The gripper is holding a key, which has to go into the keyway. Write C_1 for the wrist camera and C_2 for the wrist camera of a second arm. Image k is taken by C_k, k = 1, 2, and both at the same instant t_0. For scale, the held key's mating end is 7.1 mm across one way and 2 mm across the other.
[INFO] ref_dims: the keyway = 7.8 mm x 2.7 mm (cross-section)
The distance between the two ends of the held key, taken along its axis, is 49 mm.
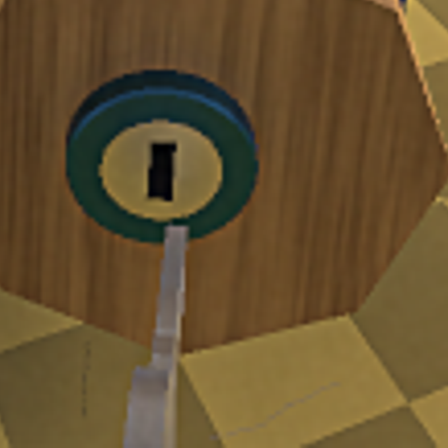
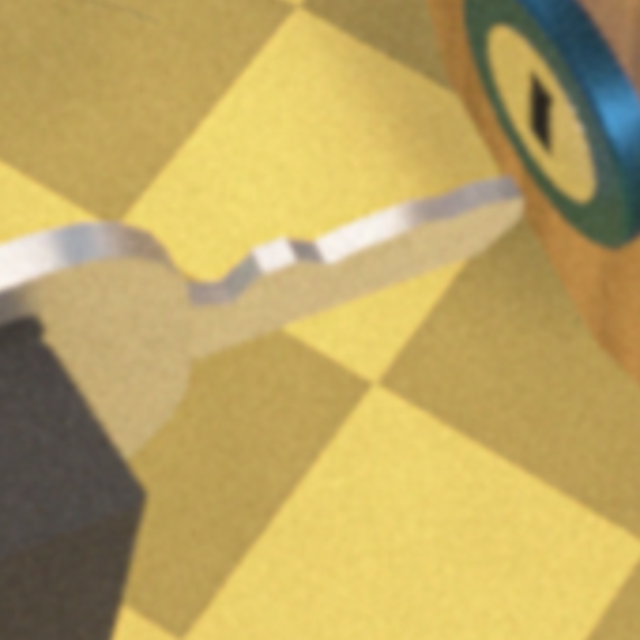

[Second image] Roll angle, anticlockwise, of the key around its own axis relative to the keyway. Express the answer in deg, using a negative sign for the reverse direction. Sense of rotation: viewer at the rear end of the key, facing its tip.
+4

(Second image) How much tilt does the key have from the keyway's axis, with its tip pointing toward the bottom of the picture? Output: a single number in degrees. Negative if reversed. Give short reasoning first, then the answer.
Tip at (516, 195)
30 mm back along its center line: (96, 351)
If it were straight, that would be at (122, 418)
The difference has a component of 71.4 px toward the top of the picture
At about 15.66 px/mm, that's 71.4 / 15.66 = 4.6 mm
Its rear end leans asin(4.6 / 30) = 9° that way, so its tip points toward the bottom of the picture
Final answer: +9

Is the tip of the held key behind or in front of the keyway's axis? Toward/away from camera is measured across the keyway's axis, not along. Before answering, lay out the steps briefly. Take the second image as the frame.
The second image: tip at (516, 195), keyway at (541, 113)
The first image: tip at (176, 234), keyway at (161, 170)
Let g be the gap along the axis, d the offset away from the second image's camera, and s the offset downward in the second image
s ≈ 4.0 mm
In the second image it looks 4.1 mm out along the axis: 0.96 g + 0.29 d = 4.1
In the first image it looks 1.4 mm across the axis (right is positive): -0.53 d + 0.85 s = 1.4
Solving: g = 3.1 mm, d = 3.8 mm
Final answer: Behind
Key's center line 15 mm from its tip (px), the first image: (165, 351)
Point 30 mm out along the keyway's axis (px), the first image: (173, 446)
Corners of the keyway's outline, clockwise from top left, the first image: (150, 140), (176, 142), (171, 200), (146, 198)
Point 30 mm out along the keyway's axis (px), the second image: (146, 332)
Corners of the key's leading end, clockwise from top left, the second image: (510, 175), (523, 197), (521, 216), (508, 194)
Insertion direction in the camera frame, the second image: [0.82, -0.40, 0.41]
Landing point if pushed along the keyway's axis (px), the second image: (555, 173)
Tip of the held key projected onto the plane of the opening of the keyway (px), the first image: (175, 210)
